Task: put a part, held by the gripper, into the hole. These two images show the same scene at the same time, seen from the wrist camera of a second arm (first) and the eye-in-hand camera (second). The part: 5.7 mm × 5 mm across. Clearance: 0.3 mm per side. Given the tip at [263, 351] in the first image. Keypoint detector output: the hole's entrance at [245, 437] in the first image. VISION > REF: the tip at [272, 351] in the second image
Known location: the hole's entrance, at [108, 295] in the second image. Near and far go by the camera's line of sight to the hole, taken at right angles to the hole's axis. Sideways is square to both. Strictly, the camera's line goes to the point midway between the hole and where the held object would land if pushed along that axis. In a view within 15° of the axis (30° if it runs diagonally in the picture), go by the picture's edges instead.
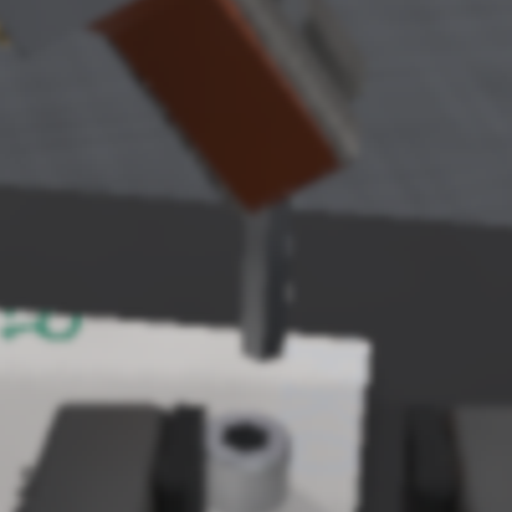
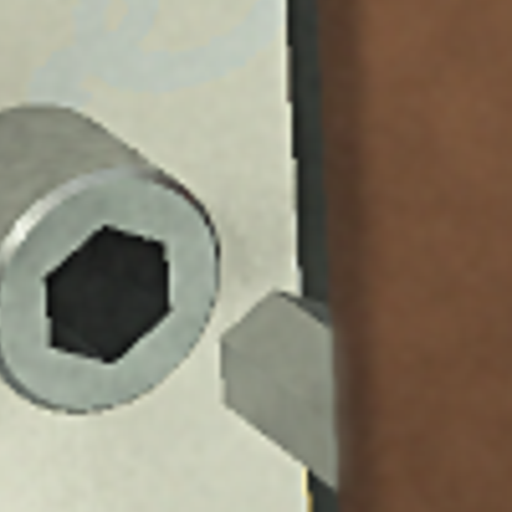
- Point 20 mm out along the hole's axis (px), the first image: [252, 295]
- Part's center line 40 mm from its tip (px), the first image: [278, 34]
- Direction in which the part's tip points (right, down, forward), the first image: [-0.04, 0.79, 0.62]
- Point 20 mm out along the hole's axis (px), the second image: [360, 493]
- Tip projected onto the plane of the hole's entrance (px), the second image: [136, 247]
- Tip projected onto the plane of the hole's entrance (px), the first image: [258, 429]
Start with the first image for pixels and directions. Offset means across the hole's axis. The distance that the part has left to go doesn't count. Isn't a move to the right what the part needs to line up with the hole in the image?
No
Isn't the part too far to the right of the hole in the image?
Yes
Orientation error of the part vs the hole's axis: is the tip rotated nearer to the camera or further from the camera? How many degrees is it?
Nearer, 1°
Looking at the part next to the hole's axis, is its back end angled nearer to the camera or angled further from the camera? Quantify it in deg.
Further, 1°
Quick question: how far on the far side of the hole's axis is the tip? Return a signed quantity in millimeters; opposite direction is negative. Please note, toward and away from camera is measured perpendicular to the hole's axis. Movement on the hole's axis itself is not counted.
2
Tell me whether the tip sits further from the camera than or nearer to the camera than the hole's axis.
Further
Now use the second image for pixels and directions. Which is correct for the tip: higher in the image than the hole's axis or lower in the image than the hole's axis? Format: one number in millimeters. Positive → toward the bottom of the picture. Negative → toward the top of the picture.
-2
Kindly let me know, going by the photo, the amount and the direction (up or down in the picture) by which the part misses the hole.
Up, 2 mm
